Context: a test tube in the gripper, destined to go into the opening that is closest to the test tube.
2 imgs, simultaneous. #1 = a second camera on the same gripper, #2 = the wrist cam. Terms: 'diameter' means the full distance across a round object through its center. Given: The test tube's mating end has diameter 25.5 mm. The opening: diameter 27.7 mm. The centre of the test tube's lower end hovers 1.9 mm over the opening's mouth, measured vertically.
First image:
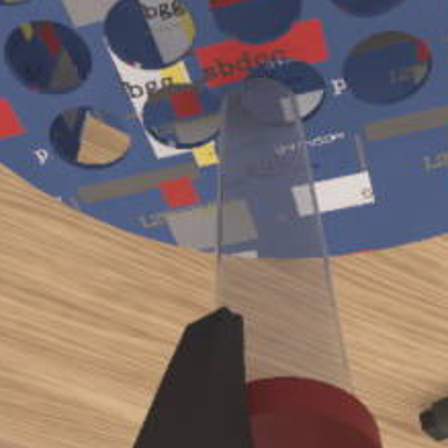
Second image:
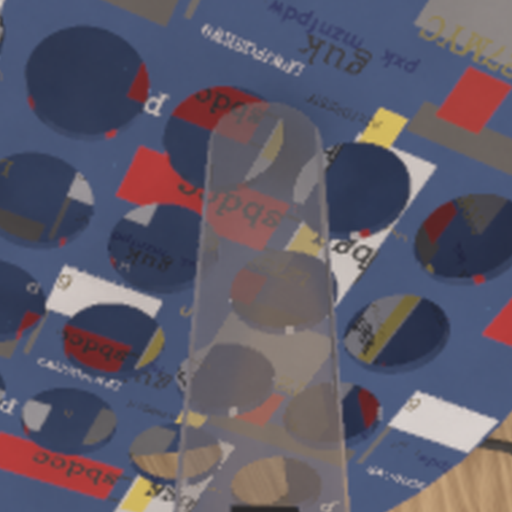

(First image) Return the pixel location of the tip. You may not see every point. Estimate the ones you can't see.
(259, 111)
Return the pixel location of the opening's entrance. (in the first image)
(282, 93)
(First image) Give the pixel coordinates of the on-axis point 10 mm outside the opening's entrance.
(284, 112)
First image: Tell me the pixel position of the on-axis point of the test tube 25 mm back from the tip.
(262, 152)
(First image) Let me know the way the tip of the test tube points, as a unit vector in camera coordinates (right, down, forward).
[0.04, -0.41, 0.91]
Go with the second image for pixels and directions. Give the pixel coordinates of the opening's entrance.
(223, 141)
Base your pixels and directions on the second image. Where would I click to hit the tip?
(265, 146)
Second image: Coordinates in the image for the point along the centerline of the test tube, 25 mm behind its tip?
(264, 218)
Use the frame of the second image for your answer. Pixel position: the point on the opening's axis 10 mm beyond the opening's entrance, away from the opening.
(225, 163)
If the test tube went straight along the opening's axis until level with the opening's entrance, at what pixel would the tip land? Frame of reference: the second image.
(264, 142)
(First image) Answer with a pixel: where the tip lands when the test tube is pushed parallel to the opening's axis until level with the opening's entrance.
(259, 108)
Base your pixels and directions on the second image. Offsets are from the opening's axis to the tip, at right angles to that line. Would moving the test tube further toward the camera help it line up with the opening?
Yes
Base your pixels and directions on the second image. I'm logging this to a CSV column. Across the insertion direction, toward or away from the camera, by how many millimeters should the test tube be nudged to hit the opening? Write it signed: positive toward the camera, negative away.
1.9
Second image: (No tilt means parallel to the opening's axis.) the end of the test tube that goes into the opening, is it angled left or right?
right
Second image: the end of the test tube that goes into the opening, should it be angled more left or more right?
left
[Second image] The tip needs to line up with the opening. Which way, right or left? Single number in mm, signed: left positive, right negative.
9.1
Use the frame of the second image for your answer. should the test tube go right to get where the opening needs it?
no
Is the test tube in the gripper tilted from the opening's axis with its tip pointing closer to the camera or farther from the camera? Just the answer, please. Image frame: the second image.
closer
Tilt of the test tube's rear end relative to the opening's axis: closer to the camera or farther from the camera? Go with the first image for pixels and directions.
closer
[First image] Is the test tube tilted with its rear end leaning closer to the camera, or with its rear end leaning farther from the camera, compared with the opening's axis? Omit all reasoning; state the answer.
closer
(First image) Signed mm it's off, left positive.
8.0 mm
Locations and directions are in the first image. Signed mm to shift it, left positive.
-8.0 mm
